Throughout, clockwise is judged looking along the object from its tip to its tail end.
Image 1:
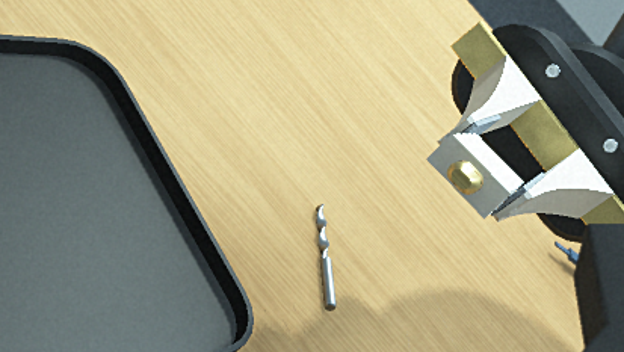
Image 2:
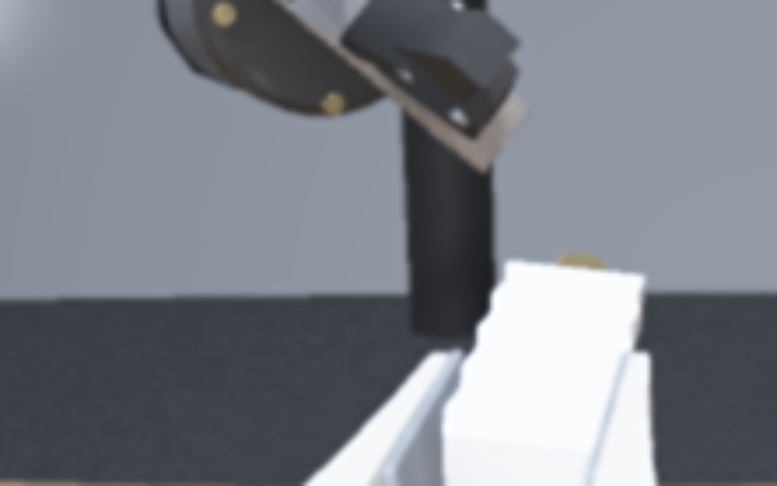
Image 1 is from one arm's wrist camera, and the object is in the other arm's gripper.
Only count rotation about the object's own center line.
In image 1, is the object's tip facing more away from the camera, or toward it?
toward
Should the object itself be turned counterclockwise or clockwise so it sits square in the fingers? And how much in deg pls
7 degrees clockwise
